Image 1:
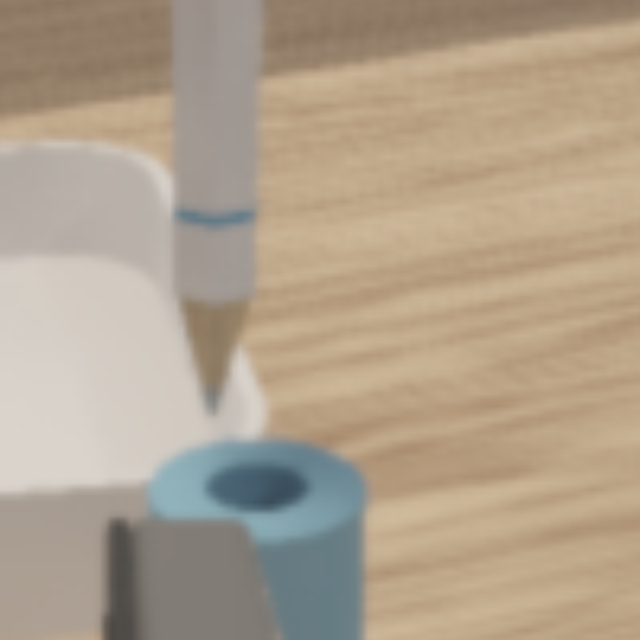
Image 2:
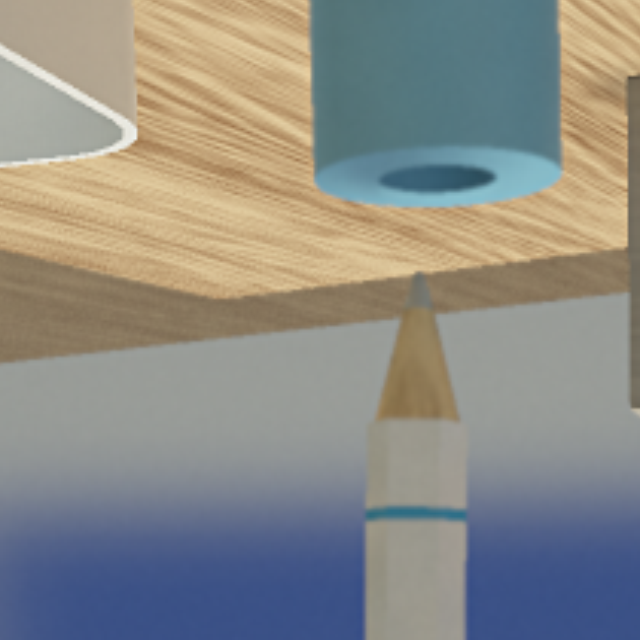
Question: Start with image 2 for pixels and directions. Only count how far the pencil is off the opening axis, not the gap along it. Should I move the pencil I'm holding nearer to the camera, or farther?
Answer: I should move it nearer.
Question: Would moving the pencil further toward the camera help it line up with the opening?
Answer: Yes
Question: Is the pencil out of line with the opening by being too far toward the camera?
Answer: No
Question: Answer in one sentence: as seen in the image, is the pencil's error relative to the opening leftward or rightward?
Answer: Its error is leftward.
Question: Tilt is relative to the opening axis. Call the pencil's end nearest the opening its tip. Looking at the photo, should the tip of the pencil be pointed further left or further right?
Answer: It should be pointed further left.
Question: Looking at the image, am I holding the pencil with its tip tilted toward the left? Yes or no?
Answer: No
